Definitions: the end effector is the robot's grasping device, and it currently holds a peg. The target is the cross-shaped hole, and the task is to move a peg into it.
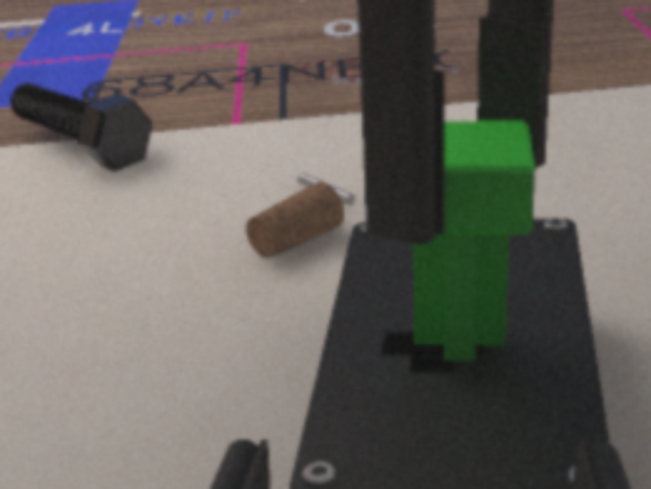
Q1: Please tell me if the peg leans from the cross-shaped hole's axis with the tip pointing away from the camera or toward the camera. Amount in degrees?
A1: 3 deg toward
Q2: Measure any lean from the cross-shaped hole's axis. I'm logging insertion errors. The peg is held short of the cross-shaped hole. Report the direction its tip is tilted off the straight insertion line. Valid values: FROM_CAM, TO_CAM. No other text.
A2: TO_CAM
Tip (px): (459, 336)
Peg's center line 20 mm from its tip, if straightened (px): (457, 256)
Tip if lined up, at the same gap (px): (433, 334)
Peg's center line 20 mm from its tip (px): (460, 254)
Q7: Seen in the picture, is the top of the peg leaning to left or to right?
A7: right
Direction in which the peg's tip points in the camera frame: [0.02, 0.88, 0.48]
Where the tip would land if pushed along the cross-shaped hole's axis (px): (459, 345)
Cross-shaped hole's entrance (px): (434, 342)
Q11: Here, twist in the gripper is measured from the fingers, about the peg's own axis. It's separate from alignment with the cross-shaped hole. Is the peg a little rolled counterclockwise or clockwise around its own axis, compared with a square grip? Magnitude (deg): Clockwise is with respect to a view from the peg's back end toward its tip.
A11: 31 deg counterclockwise
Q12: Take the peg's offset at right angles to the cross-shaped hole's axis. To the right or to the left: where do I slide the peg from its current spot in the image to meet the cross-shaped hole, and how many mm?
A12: To the left, 5.6 mm
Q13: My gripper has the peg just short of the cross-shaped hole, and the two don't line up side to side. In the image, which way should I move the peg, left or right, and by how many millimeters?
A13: Left, 5.6 mm
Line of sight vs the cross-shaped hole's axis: 56 deg
